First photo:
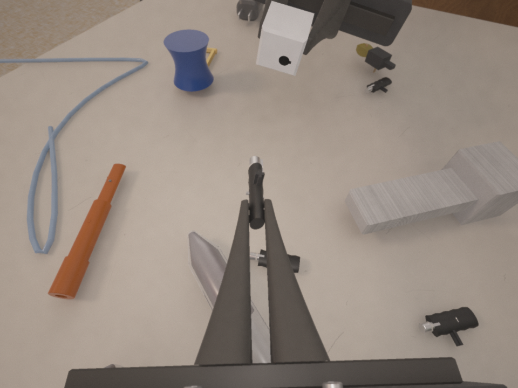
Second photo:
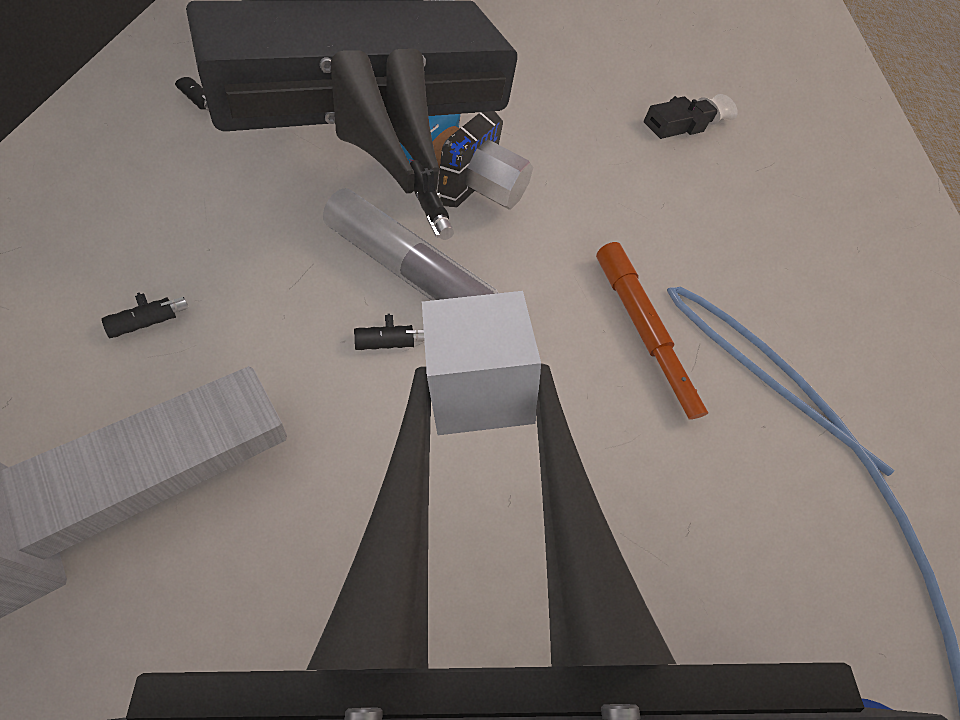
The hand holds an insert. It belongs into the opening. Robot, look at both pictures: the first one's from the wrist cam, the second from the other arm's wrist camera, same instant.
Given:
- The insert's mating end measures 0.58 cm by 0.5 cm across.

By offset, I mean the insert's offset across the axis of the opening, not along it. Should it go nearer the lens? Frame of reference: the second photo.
Yes

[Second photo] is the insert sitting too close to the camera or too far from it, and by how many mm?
too far from the camera, 10 mm

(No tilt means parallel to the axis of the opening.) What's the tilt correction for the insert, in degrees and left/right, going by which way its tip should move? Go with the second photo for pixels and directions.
15° left

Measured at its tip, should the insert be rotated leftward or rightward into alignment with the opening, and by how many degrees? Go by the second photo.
Leftward, 15°

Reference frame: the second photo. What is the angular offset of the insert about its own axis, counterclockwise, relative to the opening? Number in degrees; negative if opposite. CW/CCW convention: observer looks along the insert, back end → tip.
1

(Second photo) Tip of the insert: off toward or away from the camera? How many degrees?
Away, 8°

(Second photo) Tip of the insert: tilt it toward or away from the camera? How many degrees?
Toward, 8°
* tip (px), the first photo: (254, 159)
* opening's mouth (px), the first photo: (284, 60)
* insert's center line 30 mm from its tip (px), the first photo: (257, 223)
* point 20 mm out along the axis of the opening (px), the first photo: (275, 90)
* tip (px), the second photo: (446, 233)
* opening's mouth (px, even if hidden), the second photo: (461, 335)
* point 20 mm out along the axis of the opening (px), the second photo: (453, 275)
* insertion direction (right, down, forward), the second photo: [0.11, 0.76, -0.64]
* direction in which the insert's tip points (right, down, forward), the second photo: [0.37, 0.78, -0.51]
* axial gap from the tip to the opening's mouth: 51 mm
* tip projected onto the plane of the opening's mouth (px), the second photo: (463, 364)
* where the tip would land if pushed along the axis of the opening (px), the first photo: (279, 77)
